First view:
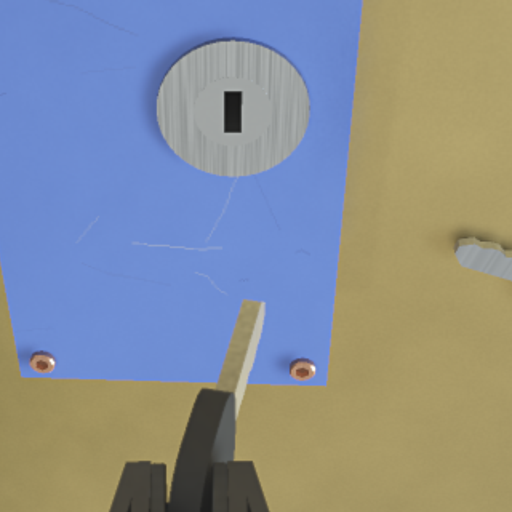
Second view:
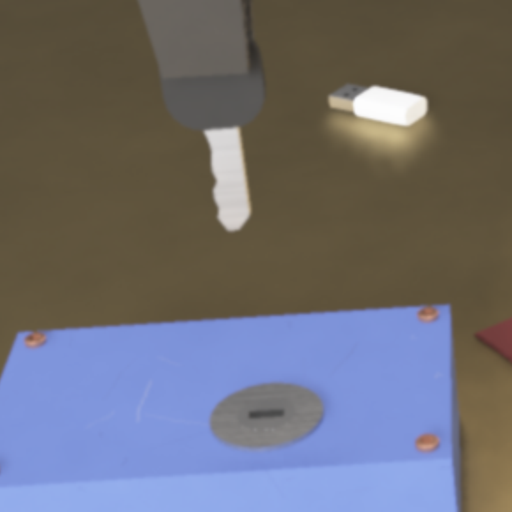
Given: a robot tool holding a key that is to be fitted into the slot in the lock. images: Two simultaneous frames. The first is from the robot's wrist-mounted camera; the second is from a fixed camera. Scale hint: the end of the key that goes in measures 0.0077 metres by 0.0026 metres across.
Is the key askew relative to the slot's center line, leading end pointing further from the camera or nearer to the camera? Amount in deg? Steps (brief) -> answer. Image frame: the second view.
If it were straight, the key would be seen about 63° from end-on
It's seen about 73° from end-on
Its rear end leans 73 - 63 = 10° further from the camera, so its leading end points nearer to the camera
Answer: Nearer, 10°

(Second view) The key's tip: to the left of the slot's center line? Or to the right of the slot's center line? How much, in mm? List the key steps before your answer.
Leading end at (234, 228), slot at (266, 413)
Gap along the axis ≈ 52.0 mm
Pushed straight in, it lands at (265, 426)
Its miss has a component of 2.8 px to the left
Scale that way ≈ 4.33 px/mm
Offset = 2.8 / 4.33 = 0.6 mm
Answer: Left, 0.6 mm

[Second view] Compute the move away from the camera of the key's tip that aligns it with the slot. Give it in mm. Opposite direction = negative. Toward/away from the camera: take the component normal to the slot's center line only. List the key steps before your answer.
The second view: leading end at (234, 228), slot at (266, 413)
The first view: leading end at (255, 307), slot at (232, 112)
Let g be the gap along the axis, d the offset away from the second view's camera, and s the offset to the right in the second view
s ≈ -0.6 mm
In the second view it looks 40.6 mm out along the axis: 0.83 g + 0.55 d = 40.6
In the first view it looks 5.0 mm across the axis (right is positive): -0.98 d - 0.22 s = 5.0
Solving: g = 52.2 mm, d = -5.0 mm
Answer: 5.0

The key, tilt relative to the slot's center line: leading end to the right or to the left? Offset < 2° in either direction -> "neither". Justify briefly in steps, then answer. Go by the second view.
Leading end at (234, 228)
30 mm back along its center line: (214, 91)
If it were straight, that would be at (213, 99)
The difference has a component of 2.3 px to the right
At about 4.87 px/mm, that's 2.3 / 4.87 = 0.5 mm
Its rear end leans asin(0.5 / 30) = 1° that way, so its leading end points to the left
Answer: neither

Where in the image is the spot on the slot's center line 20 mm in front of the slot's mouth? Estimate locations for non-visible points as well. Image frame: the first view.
(228, 177)

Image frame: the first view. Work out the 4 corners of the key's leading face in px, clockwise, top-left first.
(246, 299), (265, 302), (264, 314), (246, 311)

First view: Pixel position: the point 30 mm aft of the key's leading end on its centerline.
(208, 468)

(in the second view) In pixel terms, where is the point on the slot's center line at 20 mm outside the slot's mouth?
(255, 341)

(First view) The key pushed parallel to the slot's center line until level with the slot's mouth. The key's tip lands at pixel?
(261, 111)

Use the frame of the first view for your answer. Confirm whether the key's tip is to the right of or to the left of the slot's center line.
Right
